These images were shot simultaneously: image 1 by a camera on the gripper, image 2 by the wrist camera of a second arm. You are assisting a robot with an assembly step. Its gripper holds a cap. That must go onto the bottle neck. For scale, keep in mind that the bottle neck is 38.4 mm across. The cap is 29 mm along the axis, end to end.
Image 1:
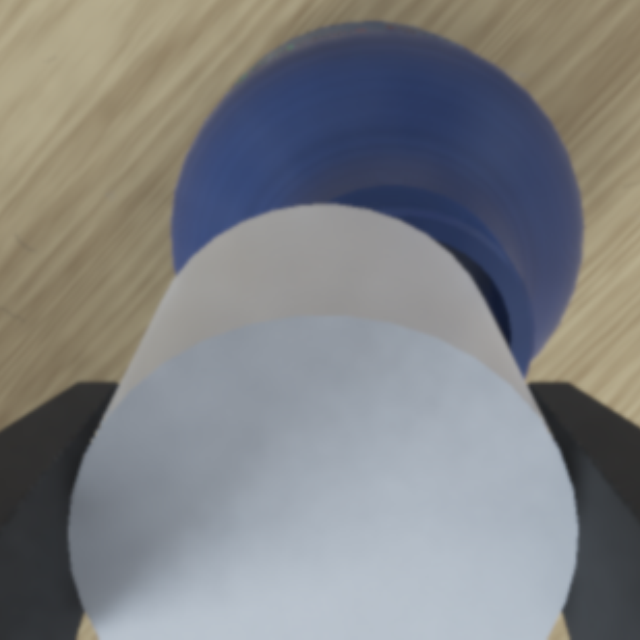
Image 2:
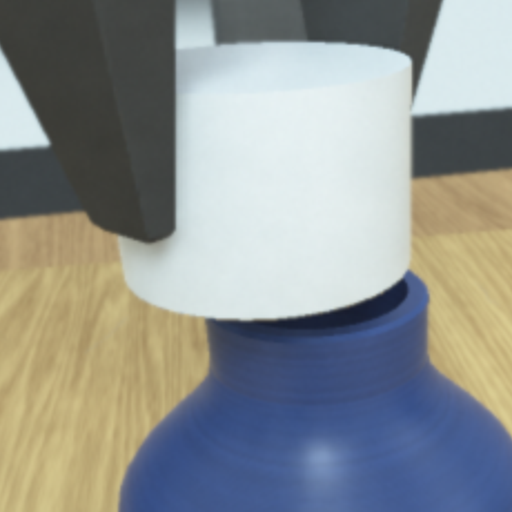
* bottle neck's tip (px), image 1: (397, 343)
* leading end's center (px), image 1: (323, 371)
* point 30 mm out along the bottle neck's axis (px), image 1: (427, 494)
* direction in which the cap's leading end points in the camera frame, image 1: [0.00, -0.22, 0.98]
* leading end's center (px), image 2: (269, 262)
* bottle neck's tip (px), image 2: (316, 290)
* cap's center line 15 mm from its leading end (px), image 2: (261, 166)
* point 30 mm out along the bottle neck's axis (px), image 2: (306, 107)
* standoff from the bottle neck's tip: 8.1 mm
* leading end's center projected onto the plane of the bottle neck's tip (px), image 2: (272, 309)
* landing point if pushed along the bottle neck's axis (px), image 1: (323, 340)

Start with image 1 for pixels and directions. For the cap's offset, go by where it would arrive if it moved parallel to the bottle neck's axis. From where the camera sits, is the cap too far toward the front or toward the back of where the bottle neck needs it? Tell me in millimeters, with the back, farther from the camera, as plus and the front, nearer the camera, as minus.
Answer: -1.4 mm

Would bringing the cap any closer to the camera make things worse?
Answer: Yes

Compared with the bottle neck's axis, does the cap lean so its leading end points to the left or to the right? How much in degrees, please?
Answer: 0°
